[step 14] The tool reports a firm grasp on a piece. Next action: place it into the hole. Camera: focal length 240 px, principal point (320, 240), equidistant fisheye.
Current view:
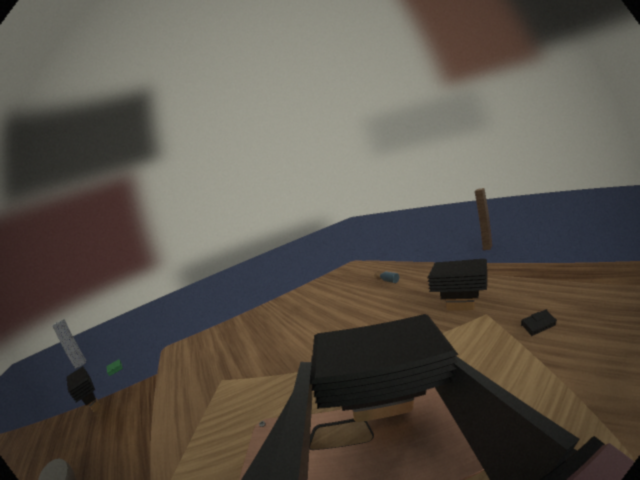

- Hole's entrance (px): (339, 433)
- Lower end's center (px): (382, 408)
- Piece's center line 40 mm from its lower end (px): (379, 351)
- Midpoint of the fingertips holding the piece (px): (375, 370)
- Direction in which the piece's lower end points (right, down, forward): [0.17, 0.97, 0.18]
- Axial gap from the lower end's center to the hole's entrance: 5.0 mm
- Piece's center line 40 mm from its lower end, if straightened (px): (368, 354)
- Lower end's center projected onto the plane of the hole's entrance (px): (383, 413)
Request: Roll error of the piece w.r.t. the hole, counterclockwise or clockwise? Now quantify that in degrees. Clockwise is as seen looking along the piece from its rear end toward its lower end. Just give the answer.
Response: 0°
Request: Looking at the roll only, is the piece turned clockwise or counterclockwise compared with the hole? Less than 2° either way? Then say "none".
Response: none
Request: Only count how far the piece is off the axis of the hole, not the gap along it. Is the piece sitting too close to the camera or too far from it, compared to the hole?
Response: Too far
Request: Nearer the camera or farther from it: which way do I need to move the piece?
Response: Nearer the camera.
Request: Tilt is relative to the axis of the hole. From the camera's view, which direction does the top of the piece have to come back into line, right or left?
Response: Left
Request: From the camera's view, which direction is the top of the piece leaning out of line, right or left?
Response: Right
